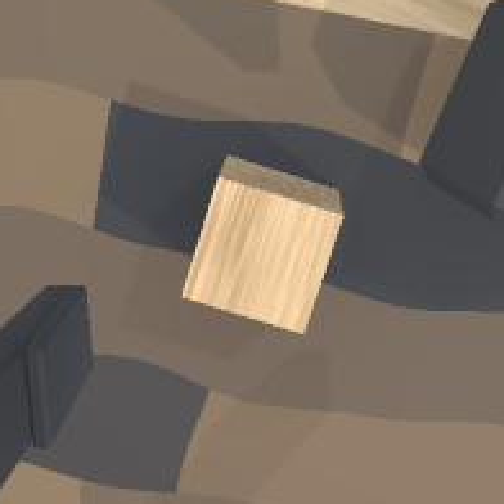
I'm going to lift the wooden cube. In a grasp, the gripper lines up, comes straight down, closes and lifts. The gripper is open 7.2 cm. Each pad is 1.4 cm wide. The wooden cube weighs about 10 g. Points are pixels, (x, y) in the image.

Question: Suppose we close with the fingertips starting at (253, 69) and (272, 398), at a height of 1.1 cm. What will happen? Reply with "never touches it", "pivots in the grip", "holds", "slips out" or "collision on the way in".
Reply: holds
